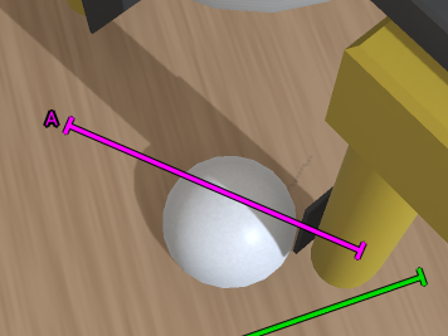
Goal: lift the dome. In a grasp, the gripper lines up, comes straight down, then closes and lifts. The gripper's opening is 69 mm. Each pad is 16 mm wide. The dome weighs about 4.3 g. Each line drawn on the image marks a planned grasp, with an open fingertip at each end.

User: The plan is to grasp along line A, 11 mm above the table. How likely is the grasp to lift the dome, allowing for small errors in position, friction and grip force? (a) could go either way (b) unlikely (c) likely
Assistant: b
